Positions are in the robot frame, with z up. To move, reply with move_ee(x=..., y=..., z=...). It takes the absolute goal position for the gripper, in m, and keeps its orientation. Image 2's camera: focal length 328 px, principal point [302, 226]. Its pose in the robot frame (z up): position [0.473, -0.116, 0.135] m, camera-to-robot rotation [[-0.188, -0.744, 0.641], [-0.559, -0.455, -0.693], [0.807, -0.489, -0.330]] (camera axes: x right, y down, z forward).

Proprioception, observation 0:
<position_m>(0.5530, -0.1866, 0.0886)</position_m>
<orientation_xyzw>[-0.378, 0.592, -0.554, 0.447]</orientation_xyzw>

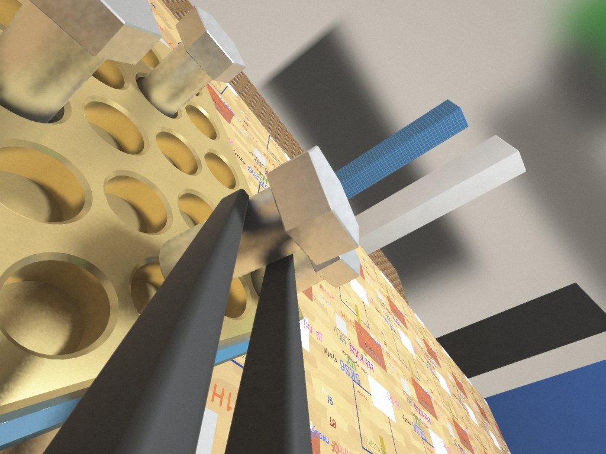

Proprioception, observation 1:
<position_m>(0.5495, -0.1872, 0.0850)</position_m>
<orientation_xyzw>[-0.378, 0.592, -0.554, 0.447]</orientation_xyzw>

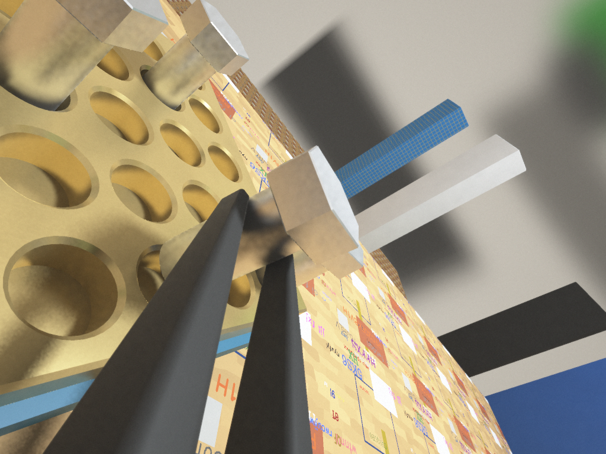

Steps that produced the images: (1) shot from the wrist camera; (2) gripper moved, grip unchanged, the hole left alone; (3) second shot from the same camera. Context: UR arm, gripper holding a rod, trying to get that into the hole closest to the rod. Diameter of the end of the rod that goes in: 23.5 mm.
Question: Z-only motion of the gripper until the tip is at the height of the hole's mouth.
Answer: move_ee(x=0.5495, y=-0.1872, z=0.0809)
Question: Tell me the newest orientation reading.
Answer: [-0.378, 0.592, -0.554, 0.447]
